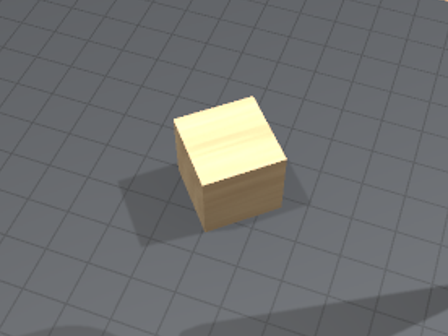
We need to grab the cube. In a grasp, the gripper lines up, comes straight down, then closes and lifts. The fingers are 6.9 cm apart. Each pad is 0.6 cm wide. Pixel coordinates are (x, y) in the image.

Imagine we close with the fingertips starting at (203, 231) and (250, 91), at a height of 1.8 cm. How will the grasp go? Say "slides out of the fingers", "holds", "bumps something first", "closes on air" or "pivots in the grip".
holds
